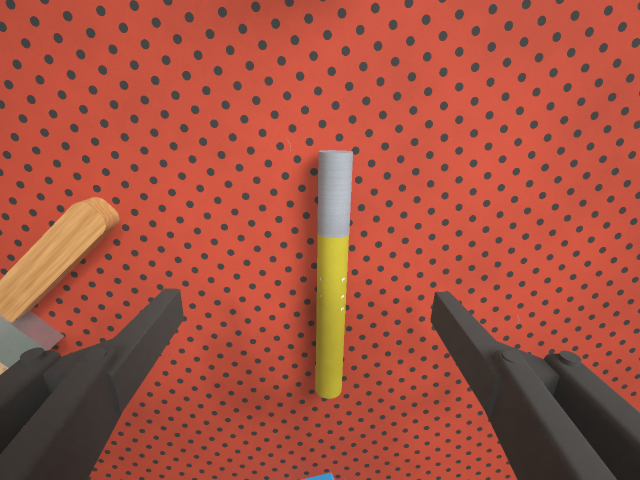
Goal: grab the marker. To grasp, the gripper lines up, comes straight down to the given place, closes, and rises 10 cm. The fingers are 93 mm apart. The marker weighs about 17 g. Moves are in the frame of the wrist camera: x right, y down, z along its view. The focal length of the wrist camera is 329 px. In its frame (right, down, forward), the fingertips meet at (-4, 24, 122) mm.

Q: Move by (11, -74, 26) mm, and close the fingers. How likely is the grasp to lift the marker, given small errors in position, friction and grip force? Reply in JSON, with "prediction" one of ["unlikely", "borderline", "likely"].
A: {"prediction": "unlikely"}
